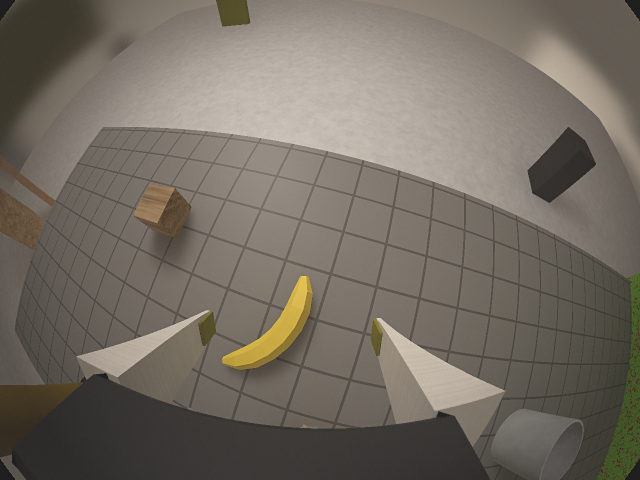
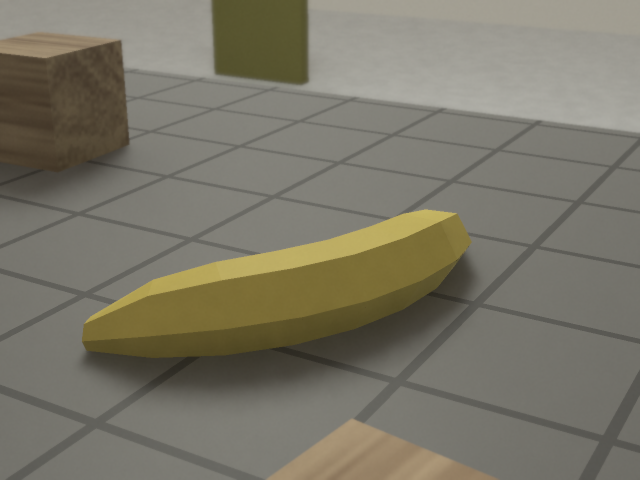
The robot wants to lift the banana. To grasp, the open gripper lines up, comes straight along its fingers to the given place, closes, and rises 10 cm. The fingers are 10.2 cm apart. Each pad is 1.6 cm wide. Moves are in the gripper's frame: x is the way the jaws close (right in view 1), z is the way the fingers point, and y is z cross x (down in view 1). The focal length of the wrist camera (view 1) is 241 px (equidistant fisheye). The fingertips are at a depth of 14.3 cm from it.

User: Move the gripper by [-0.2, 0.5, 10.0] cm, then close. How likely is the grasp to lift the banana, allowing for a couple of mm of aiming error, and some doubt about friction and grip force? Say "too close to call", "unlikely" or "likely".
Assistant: too close to call

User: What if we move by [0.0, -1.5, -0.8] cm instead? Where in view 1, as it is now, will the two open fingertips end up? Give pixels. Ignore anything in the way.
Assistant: [206, 306] and [376, 314]

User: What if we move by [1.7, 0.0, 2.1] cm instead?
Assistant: [247, 310] and [388, 314]

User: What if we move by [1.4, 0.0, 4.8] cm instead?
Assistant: [253, 297] and [377, 299]

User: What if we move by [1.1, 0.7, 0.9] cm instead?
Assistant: [236, 325] and [384, 330]

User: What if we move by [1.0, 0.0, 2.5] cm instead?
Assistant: [239, 308] and [378, 312]

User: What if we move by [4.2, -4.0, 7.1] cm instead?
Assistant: [289, 245] and [404, 247]

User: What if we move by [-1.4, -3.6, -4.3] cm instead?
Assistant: [149, 289] and [365, 304]

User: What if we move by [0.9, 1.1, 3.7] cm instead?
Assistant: [245, 314] and [373, 318]
